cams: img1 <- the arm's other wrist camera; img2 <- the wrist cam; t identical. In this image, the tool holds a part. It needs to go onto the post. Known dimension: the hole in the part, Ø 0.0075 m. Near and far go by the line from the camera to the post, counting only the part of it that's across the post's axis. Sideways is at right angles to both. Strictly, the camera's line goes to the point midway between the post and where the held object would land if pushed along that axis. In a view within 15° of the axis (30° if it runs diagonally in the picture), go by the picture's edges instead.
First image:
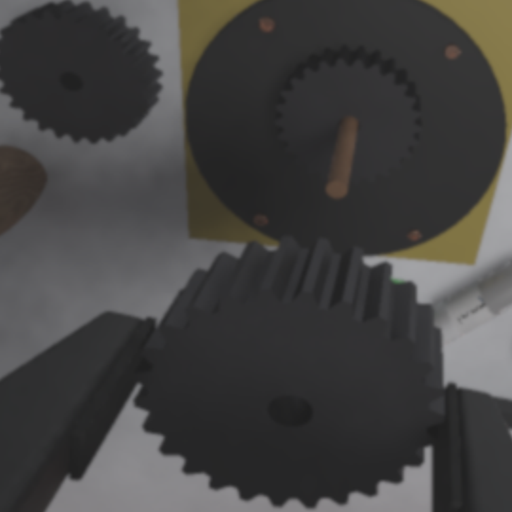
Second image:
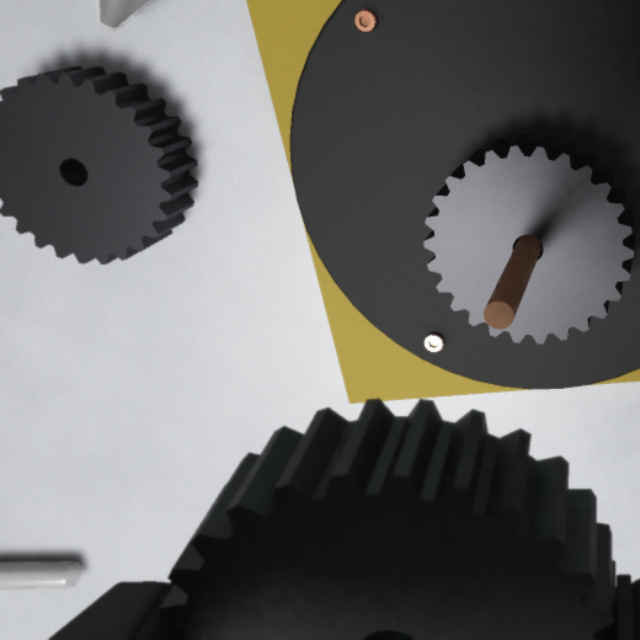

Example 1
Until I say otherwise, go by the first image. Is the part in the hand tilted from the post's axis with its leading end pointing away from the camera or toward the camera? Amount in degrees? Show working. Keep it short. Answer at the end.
Leading end at (307, 348)
10 mm back along its center line: (294, 396)
If it were straight, that would be at (297, 400)
The difference has a component of 2.9 px toward the camera
At about 3.68 px/mm, that's 2.9 / 3.68 = 0.8 mm
Its back end leans asin(0.8 / 10) = 5° that way, so its leading end points away from the camera
=> 5 degrees away
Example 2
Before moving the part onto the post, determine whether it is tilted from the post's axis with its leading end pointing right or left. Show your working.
Leading end at (307, 348)
10 mm back along its center line: (294, 396)
If it were straight, that would be at (297, 400)
The difference has a component of 3.9 px left
At about 5.96 px/mm, that's 3.9 / 5.96 = 0.7 mm
Its back end leans asin(0.7 / 10) = 4° that way, so its leading end points right
=> Right
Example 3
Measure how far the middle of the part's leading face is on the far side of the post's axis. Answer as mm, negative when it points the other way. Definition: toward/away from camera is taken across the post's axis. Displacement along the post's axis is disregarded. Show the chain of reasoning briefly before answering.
The first image: leading end at (307, 348), post at (336, 189)
The second image: leading end at (416, 563), post at (498, 315)
Let g be the gap along the axis, d the offset away from the first image's camera, and s the offset to the right in the first image
s ≈ 0.2 mm
In the first image it looks 29.7 mm out along the axis: 0.62 g + 0.79 d = 29.7
In the second image it looks 32.9 mm out along the axis: 0.47 g - 0.78 d + 0.41 s = 32.9
Solving: g = 57.4 mm, d = -7.5 mm
=> -7.5
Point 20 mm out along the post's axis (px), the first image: (327, 237)
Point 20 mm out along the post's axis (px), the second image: (476, 366)
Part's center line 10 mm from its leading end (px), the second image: (397, 633)
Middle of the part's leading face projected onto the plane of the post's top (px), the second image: (501, 348)
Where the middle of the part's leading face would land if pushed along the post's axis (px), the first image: (341, 169)
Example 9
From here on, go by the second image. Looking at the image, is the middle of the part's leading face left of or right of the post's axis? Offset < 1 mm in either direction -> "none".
Right
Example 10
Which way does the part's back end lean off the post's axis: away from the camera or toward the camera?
Away
